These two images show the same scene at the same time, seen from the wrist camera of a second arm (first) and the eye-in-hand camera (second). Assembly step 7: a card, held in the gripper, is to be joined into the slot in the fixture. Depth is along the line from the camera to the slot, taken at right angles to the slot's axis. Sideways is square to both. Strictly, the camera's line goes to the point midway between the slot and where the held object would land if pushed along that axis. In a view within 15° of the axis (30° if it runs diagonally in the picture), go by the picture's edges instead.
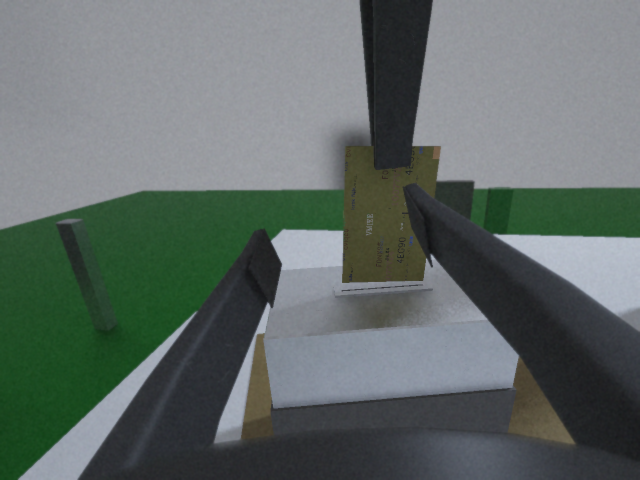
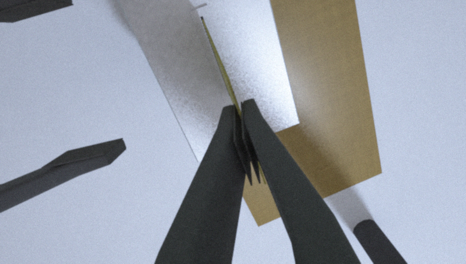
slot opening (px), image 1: [382, 287]
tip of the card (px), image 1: [382, 281]
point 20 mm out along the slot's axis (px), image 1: [382, 260]
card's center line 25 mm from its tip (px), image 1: [385, 246]
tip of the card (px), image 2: [218, 61]
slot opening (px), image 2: [217, 59]
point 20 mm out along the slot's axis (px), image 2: [222, 69]
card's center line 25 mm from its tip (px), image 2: [224, 77]
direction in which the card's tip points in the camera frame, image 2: [-0.18, -0.54, 0.82]
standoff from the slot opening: 5 mm
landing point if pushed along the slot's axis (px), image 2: [216, 59]
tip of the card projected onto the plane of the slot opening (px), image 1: [382, 287]

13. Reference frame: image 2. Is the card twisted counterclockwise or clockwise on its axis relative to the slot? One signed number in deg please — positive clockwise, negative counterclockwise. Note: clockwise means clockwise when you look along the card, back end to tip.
0

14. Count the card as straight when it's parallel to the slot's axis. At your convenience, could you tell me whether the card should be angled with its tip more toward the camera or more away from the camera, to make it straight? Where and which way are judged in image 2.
Away

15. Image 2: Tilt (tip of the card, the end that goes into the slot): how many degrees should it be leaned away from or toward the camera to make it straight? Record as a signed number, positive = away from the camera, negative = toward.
3°

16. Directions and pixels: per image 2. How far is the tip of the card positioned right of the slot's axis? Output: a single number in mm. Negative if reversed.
0
